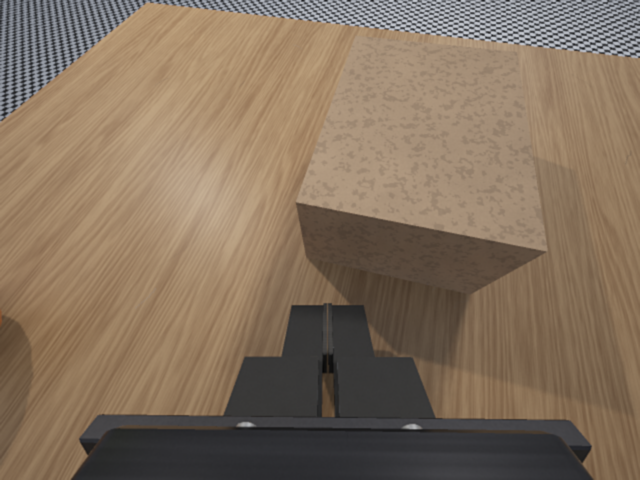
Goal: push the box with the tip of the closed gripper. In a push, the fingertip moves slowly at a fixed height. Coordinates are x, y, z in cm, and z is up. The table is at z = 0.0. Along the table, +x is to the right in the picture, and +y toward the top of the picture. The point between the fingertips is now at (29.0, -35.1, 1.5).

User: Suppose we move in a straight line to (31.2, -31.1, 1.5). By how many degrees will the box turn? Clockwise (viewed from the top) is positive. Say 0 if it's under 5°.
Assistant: 0

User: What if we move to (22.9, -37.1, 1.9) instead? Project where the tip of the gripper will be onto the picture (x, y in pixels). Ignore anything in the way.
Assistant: (168, 362)
